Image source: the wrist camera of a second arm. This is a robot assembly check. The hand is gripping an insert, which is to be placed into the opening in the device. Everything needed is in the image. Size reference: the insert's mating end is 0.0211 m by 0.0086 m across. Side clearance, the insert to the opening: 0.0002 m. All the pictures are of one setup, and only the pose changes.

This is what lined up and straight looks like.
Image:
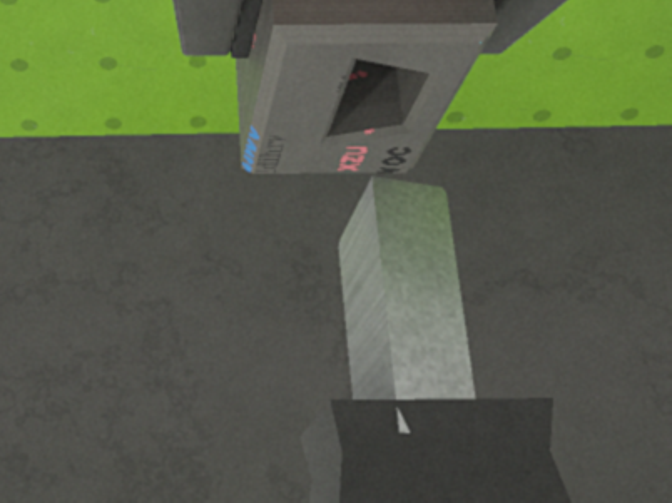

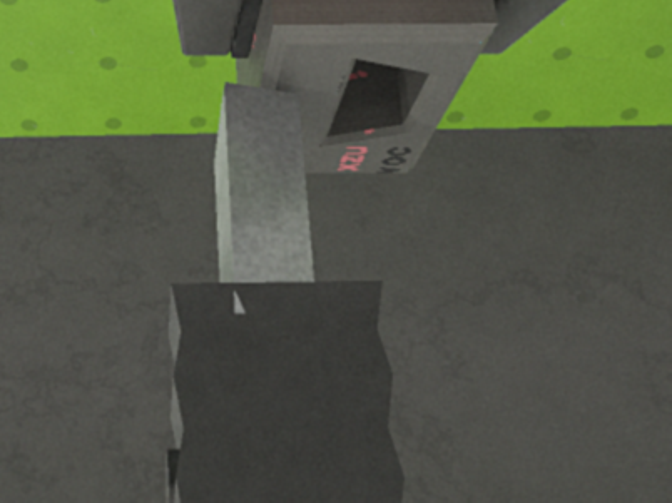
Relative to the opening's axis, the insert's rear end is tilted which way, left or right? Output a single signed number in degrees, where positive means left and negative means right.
-0.1
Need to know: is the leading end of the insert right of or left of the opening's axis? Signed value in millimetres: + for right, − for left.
-14.6
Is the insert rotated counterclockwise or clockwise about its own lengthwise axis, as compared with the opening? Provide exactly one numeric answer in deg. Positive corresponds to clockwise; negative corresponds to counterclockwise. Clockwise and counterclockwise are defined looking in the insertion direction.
-1.0
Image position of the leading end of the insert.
(254, 119)
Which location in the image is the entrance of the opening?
(379, 105)
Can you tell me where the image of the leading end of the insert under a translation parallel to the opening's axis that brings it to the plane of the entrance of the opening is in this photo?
(254, 110)

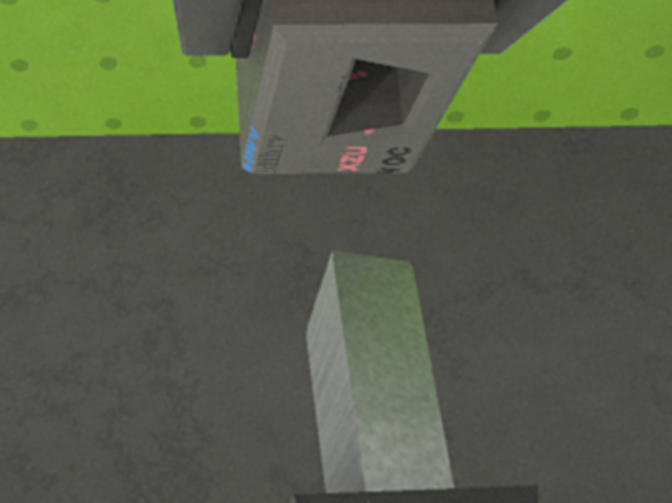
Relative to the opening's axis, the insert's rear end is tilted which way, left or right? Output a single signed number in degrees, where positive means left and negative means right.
-3.0
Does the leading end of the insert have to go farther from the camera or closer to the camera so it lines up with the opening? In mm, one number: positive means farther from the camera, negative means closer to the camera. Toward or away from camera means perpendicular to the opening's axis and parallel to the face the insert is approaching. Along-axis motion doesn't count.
4.7
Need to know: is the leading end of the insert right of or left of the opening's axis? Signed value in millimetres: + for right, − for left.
-4.5
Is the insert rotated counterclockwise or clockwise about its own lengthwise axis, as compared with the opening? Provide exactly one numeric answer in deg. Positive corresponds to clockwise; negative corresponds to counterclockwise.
-0.4
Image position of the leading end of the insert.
(357, 289)
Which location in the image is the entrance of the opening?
(379, 105)
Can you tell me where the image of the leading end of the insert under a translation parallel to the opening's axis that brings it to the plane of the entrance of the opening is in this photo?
(338, 92)

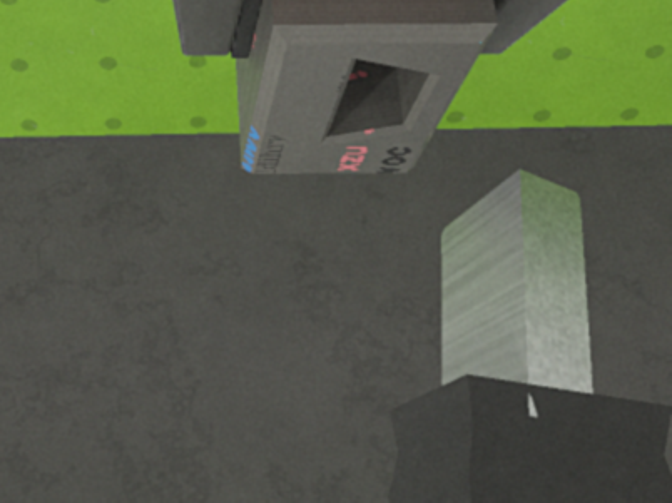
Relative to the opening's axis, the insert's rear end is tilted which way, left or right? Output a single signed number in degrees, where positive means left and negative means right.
6.9
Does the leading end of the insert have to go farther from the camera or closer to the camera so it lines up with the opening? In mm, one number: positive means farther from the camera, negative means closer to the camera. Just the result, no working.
-7.2
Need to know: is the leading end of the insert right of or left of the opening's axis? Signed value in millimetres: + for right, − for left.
13.3
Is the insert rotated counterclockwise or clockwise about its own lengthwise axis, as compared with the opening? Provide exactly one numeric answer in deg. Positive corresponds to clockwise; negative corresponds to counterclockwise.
8.7
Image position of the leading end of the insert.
(513, 206)
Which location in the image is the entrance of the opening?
(379, 105)
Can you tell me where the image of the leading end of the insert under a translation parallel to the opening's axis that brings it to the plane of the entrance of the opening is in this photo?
(498, 115)

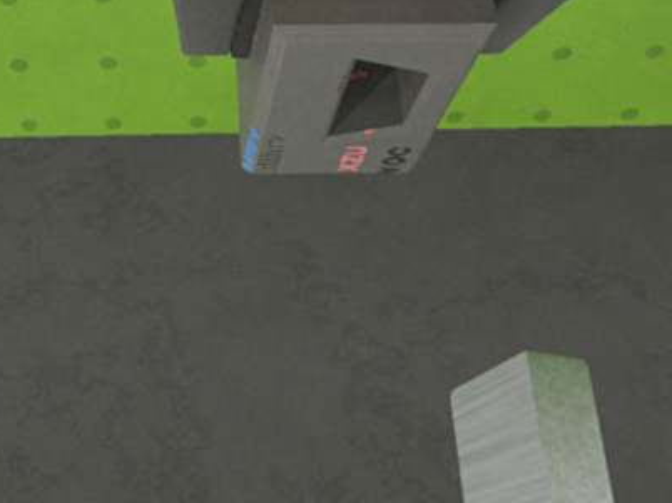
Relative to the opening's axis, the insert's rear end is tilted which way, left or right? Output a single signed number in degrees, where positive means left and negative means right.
0.0
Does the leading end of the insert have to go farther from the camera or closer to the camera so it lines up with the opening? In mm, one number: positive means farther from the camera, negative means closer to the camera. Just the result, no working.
-14.1
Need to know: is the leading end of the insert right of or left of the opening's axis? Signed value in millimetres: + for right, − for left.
11.6
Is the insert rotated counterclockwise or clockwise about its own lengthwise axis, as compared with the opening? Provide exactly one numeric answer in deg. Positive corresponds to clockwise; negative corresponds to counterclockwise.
7.4
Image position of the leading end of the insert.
(520, 372)
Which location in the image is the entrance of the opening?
(379, 105)
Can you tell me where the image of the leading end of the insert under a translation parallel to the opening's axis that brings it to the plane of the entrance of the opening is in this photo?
(483, 140)

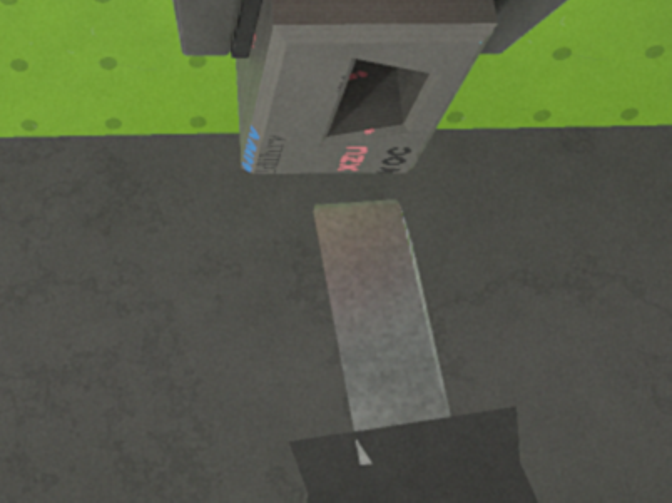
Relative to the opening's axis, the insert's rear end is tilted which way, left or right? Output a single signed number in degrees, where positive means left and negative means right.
-5.3
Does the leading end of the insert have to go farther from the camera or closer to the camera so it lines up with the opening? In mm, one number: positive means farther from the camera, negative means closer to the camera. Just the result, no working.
1.7
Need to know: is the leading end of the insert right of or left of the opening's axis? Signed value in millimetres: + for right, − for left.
-3.0
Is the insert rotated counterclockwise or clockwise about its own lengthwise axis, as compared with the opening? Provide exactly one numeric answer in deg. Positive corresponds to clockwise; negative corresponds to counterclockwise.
-17.7
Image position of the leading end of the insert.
(365, 225)
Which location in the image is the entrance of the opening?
(379, 105)
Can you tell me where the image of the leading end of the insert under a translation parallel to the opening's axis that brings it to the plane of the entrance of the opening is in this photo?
(352, 102)

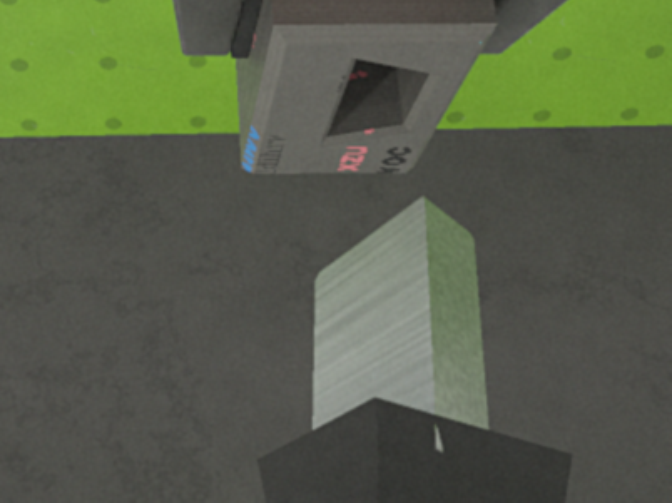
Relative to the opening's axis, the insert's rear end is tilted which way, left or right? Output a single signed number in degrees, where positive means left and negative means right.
4.3
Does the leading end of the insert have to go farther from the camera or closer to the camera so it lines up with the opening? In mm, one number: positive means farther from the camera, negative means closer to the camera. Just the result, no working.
1.9
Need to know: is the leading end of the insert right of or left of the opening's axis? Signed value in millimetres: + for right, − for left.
0.4
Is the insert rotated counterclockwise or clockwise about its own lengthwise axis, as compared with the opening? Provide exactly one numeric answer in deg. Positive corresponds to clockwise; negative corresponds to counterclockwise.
22.8
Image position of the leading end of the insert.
(400, 247)
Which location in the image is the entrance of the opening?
(379, 105)
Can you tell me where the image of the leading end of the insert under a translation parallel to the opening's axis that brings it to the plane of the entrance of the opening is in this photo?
(382, 98)

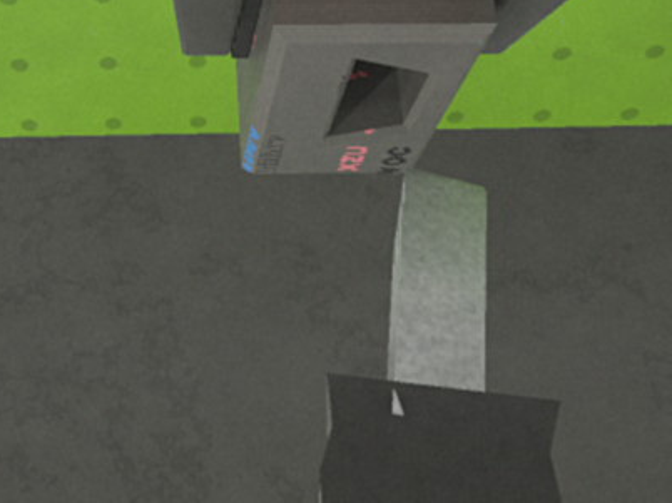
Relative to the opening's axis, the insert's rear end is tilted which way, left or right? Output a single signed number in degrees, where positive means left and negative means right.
8.7
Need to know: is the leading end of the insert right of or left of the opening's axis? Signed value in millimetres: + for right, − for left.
5.1
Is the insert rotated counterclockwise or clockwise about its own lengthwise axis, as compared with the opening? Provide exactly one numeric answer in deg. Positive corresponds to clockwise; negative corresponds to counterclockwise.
-8.7
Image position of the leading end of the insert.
(438, 209)
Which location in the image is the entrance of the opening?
(379, 105)
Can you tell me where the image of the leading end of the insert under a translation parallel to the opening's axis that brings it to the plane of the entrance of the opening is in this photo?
(424, 102)
